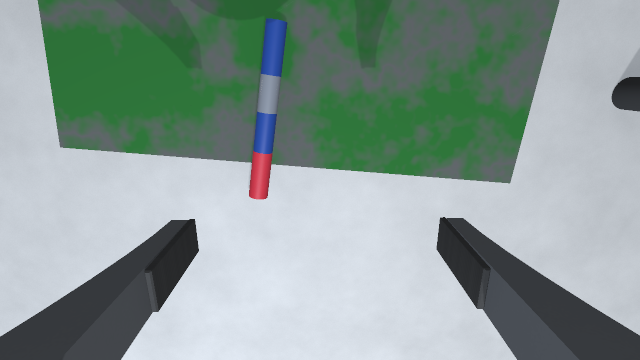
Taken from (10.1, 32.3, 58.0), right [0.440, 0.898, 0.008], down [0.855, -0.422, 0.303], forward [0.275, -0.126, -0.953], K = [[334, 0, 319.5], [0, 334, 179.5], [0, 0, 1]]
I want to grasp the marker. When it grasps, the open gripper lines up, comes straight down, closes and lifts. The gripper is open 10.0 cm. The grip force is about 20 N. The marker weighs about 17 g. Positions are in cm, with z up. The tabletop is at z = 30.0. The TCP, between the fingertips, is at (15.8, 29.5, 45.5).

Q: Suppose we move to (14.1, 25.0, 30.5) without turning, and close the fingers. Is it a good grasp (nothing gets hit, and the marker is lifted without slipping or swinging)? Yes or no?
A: Yes

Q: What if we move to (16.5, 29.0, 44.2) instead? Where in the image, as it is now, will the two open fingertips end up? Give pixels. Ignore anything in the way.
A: (205, 240) and (422, 238)

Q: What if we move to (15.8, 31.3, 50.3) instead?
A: (190, 291) and (559, 289)
